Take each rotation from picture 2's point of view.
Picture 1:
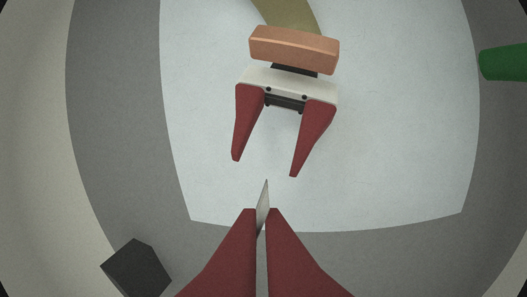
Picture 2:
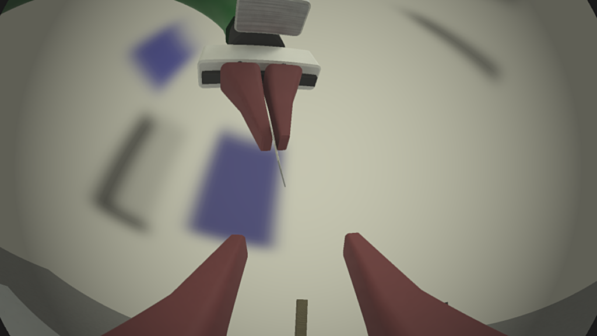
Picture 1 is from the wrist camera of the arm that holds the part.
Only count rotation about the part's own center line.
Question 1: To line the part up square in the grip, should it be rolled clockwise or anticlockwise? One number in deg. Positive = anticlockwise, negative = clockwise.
-18
